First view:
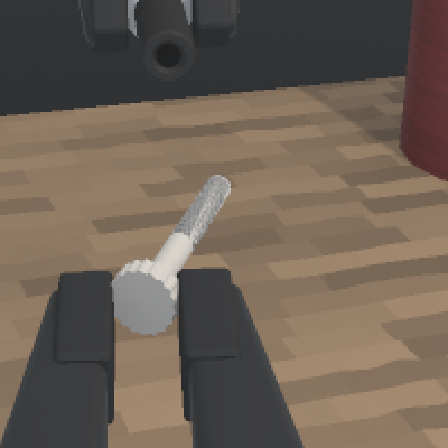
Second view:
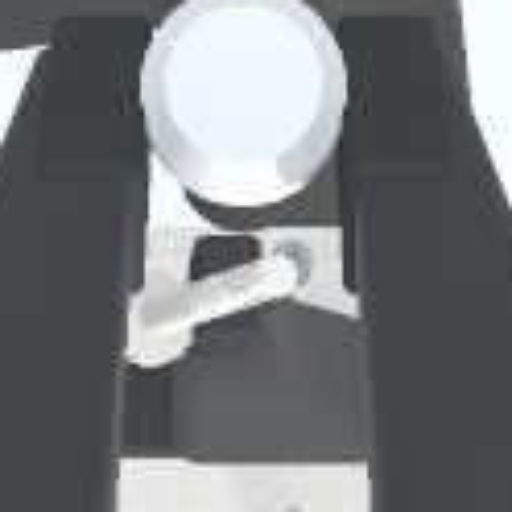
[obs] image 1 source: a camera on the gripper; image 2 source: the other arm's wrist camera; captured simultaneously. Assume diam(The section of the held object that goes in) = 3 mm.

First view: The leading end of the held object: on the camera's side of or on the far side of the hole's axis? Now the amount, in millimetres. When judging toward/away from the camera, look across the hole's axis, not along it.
camera's side, 0.1 mm
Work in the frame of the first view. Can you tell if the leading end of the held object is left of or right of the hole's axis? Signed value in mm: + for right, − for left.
2.7
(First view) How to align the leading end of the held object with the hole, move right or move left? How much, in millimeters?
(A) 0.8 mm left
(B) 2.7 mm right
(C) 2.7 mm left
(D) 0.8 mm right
C
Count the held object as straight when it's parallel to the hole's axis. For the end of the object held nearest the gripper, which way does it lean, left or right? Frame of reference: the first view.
left
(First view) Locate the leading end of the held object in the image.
(219, 186)
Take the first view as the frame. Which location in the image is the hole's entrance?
(168, 57)
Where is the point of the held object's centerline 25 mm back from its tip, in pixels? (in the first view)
(147, 294)
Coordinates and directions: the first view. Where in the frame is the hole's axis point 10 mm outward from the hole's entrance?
(174, 84)
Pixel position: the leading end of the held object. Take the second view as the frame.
(279, 274)
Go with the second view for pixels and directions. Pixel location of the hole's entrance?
(243, 164)
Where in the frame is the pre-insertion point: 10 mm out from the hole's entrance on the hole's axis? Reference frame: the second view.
(243, 192)
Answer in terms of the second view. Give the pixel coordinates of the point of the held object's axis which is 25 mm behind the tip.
(153, 317)
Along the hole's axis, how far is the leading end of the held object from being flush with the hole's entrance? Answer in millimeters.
41.6 mm
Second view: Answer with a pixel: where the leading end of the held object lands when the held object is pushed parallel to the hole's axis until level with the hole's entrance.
(287, 175)
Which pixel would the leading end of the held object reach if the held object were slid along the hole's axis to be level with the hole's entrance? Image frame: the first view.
(187, 52)
